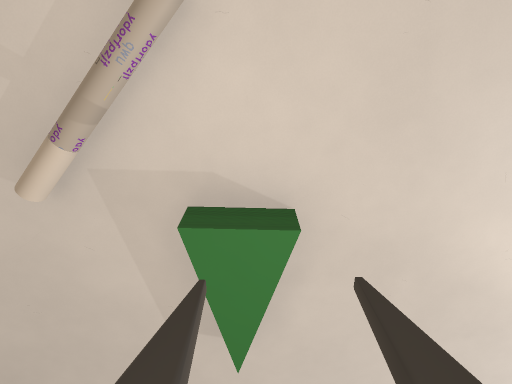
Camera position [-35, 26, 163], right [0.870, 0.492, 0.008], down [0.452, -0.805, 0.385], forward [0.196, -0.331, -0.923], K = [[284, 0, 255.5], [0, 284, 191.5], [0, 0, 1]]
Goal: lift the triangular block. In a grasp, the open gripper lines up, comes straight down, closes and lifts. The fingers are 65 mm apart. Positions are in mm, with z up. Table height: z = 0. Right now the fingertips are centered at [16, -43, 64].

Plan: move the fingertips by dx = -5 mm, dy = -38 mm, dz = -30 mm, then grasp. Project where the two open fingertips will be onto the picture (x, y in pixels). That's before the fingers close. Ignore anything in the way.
[177, 292] and [290, 290]

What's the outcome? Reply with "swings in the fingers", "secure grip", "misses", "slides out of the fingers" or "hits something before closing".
misses
